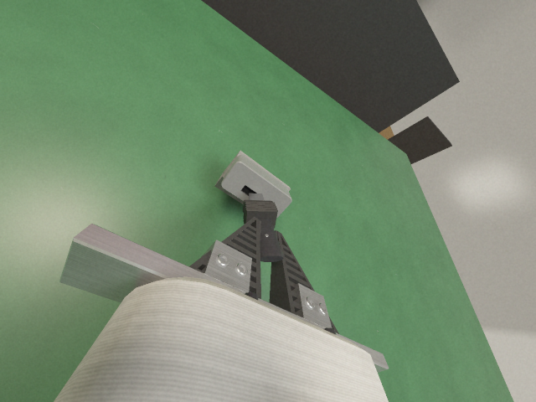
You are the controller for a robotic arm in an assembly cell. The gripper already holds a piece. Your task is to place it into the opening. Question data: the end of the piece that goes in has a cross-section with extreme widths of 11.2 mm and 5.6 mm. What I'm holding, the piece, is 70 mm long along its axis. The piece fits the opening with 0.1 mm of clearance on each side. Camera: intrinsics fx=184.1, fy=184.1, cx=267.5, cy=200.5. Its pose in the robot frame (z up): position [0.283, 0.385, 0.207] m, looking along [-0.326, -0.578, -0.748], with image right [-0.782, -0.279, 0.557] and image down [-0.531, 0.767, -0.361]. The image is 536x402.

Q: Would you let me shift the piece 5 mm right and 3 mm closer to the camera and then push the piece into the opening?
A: Not yet. That move goes the wrong way. Swing the piece's back end 7 degrees left, pivoting on its tip. Twist it 31 degrees clockwise, as seen from its back end. Shift the piece 5 mm left and 3 mm closer to the camera. Then push it straight in.

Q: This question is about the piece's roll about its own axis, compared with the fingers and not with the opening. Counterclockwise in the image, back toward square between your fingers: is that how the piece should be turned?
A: No

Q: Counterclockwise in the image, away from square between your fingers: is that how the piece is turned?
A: Yes

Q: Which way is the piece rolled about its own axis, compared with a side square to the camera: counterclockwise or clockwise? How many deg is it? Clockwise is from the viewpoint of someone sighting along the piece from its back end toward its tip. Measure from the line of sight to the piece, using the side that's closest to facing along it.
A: Clockwise, 19 degrees

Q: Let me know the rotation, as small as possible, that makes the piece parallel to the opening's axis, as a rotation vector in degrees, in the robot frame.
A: [-2, 3, -5]

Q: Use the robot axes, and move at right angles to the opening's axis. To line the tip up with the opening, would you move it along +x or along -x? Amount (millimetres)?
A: +x, 6 mm

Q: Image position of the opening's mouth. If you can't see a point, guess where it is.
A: (248, 191)

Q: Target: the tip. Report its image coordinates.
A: (255, 196)

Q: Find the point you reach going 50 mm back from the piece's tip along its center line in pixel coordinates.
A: (264, 234)

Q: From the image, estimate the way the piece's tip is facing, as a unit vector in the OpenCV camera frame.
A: [-0.18, -0.48, 0.86]

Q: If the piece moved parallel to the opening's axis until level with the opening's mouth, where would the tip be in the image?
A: (255, 195)

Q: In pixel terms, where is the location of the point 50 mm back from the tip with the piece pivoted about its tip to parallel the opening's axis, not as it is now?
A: (255, 232)
